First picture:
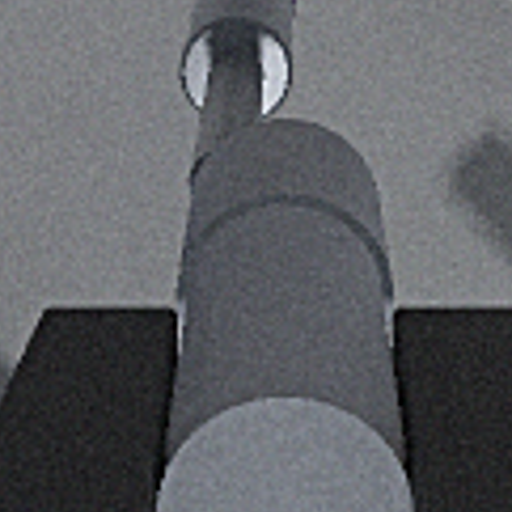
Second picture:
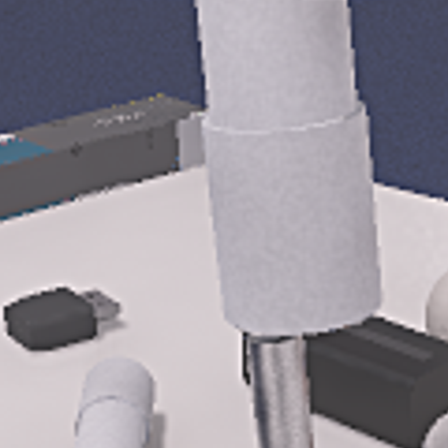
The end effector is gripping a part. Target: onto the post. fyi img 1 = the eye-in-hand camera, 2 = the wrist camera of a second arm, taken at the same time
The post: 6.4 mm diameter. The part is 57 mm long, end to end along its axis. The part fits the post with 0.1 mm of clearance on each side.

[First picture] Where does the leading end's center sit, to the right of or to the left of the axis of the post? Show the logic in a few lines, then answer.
Leading end at [285, 208], post at [222, 183]
Gap along the axis ≈ 3.6 mm
Pushed straight on, it lands at [285, 196]
Its miss has a component of 63.0 px to the right
Scale that way ≈ 10.72 px/mm
Offset = 63.0 / 10.72 = 5.9 mm
So: Right

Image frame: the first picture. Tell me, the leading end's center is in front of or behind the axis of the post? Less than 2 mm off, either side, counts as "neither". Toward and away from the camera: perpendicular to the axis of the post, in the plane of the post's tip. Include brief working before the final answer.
The first picture: leading end at [285, 208], post at [222, 183]
The second picture: leading end at [303, 309], post at [273, 329]
Let g be the gap along the axis, d the offset away from the first picture's camera, and s the offset to the right in the first picture
s ≈ 5.9 mm
In the first picture it looks 1.6 mm out along the axis: 0.31 g + 0.95 d - 0.05 s = 1.6
In the second picture it looks 1.8 mm out along the axis: 0.95 g - 0.23 d - 0.23 s = 1.8
Solving: g = 3.5 mm, d = 0.8 mm
So: neither
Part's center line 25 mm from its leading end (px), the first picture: [285, 313]
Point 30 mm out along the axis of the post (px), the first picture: [208, 304]
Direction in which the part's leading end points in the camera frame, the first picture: [0.00, -0.19, 0.98]
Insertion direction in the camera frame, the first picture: [0.00, -0.19, 0.98]
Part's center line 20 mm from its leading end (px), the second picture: [285, 129]
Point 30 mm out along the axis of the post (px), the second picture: [244, 65]
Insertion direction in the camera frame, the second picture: [0.10, 0.91, 0.39]
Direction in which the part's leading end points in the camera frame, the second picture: [0.10, 0.91, 0.39]
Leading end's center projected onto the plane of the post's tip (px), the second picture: [306, 340]
